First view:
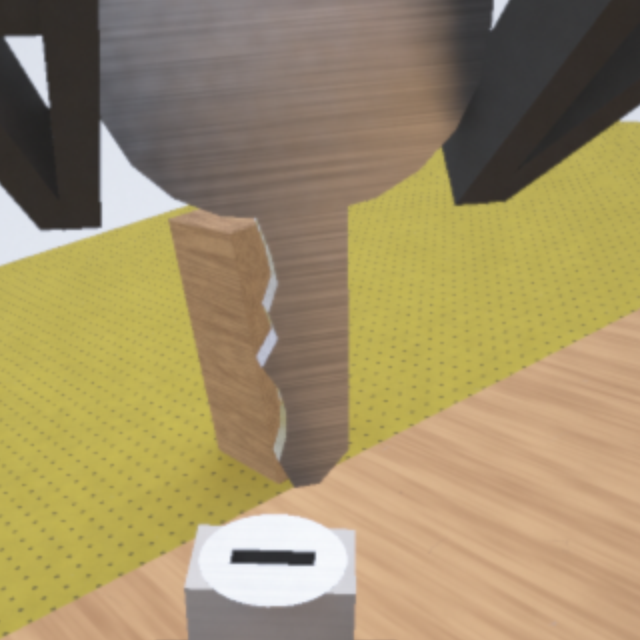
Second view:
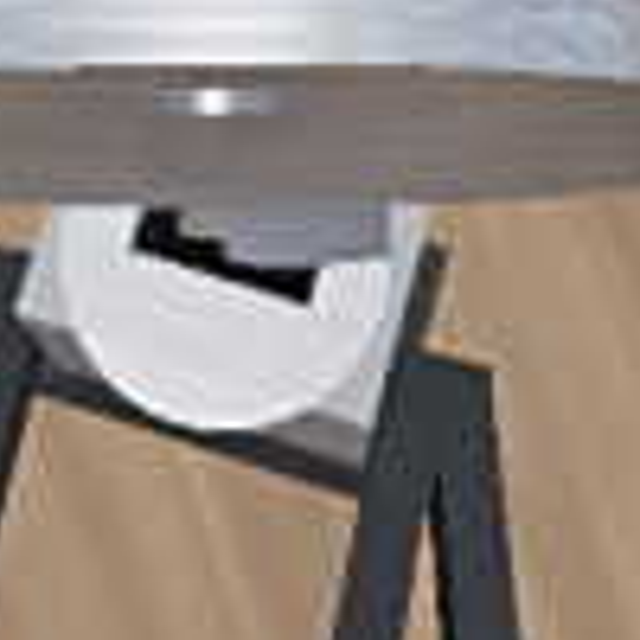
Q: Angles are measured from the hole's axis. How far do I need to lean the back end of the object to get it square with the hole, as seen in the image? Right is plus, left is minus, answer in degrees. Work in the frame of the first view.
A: 2°
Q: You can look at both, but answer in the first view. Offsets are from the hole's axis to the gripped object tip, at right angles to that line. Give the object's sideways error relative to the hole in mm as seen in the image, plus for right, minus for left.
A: +2.8 mm
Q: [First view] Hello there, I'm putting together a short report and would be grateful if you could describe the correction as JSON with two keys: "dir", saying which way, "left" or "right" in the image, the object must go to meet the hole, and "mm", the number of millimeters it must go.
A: {"dir": "left", "mm": 2.8}
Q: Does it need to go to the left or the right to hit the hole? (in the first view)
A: left
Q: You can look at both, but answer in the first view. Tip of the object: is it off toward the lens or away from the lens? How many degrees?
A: Away from the lens, 2°
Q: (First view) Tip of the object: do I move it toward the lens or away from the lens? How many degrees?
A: Toward the lens, 2°
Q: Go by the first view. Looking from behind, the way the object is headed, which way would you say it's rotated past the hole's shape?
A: Counterclockwise.
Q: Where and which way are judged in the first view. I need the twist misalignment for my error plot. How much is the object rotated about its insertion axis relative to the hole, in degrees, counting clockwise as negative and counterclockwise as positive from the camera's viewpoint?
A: 17°
